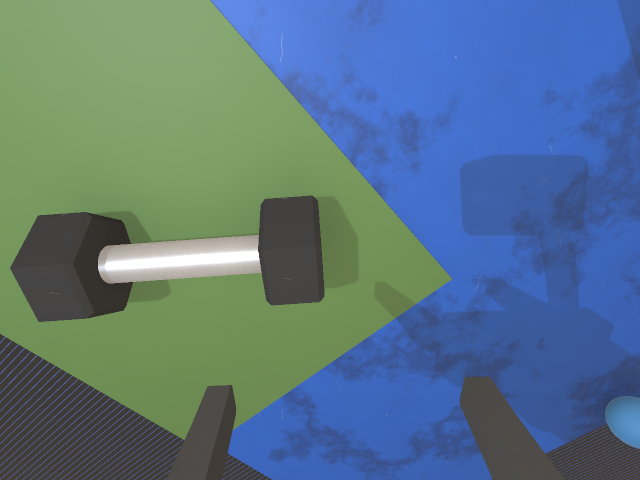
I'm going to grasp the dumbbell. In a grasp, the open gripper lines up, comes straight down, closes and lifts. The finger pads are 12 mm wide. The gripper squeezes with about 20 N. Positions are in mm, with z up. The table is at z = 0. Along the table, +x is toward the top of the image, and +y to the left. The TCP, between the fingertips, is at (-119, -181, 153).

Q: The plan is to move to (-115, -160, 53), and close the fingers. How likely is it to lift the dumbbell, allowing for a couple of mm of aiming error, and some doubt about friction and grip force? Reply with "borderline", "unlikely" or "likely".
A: unlikely
